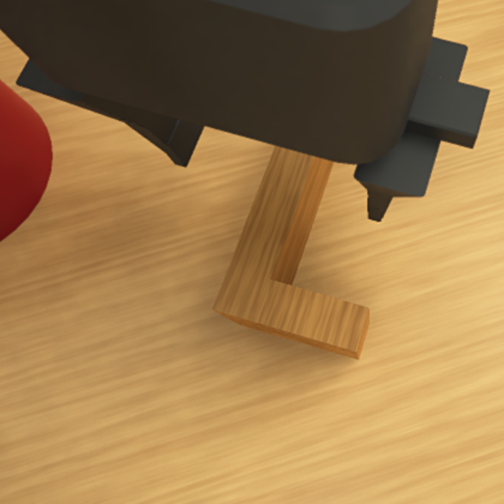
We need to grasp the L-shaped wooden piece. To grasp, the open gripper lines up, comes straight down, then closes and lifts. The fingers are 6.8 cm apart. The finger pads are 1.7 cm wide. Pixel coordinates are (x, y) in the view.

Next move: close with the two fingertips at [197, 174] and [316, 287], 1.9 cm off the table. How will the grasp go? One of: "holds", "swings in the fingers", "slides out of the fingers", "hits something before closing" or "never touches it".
hits something before closing
